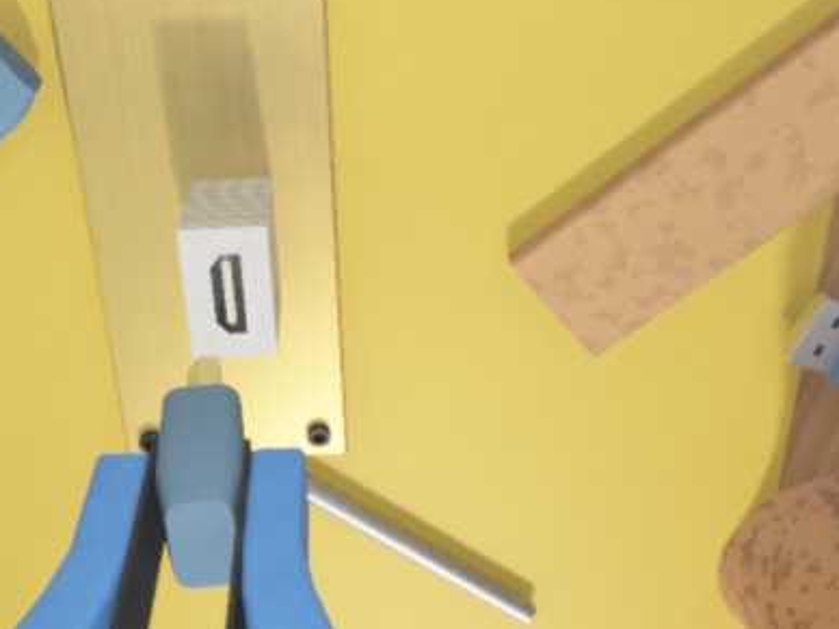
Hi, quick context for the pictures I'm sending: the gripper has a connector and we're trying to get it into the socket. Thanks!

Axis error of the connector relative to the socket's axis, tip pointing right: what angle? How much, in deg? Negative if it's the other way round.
-4
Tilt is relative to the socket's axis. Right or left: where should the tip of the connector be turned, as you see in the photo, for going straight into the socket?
right
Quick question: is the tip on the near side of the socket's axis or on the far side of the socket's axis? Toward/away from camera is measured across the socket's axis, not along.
far side
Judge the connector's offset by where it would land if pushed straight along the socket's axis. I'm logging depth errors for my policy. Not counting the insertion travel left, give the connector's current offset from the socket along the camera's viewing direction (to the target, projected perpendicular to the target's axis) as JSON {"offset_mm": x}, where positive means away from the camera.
{"offset_mm": 2}
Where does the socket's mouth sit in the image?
(228, 295)
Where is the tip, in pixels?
(207, 398)
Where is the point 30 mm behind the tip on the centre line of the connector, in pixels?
(203, 544)
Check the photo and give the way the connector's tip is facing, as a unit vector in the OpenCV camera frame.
[-0.08, -0.50, 0.86]
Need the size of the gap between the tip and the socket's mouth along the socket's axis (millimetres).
27 mm
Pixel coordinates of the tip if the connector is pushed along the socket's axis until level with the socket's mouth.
(223, 302)
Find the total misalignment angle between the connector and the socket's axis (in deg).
4 degrees
